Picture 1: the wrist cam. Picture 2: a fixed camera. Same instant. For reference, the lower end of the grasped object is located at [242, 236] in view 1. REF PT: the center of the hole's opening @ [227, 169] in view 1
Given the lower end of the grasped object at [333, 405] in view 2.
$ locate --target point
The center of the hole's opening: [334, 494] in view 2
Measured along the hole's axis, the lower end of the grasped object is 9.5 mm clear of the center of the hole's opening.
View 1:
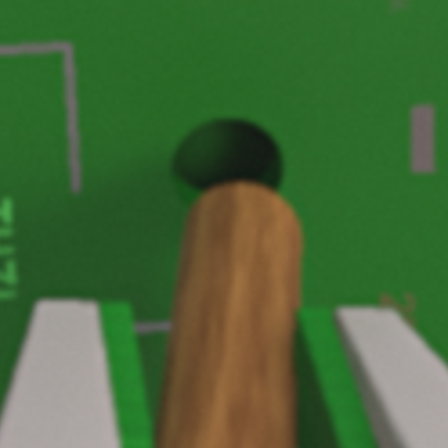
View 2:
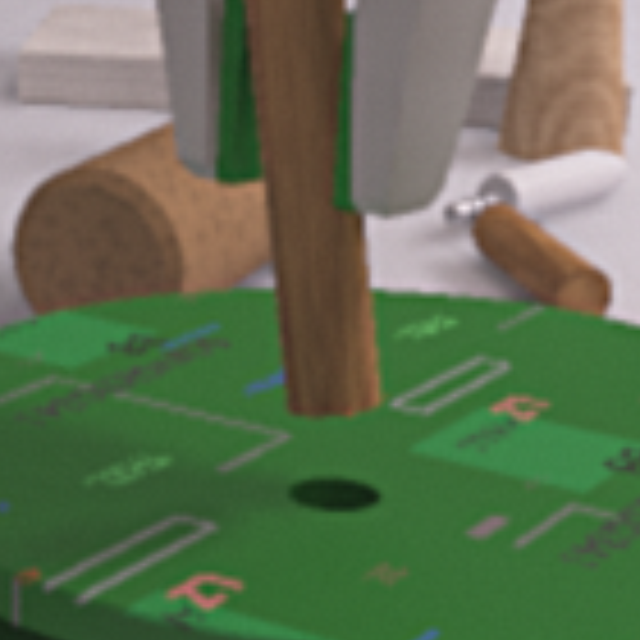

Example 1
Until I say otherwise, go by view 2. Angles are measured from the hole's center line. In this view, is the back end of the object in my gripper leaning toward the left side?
Yes
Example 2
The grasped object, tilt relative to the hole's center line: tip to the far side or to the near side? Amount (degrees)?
near side, 5°
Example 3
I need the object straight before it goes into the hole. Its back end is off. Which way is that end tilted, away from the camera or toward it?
Away from the camera.
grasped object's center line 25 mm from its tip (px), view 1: [226, 415]
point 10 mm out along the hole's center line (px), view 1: [243, 226]
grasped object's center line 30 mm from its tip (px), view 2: [303, 84]
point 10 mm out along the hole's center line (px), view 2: [339, 397]
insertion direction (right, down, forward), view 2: [-0.05, 0.89, 0.46]
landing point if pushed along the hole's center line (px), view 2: [328, 497]
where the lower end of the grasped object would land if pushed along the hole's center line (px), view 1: [227, 181]
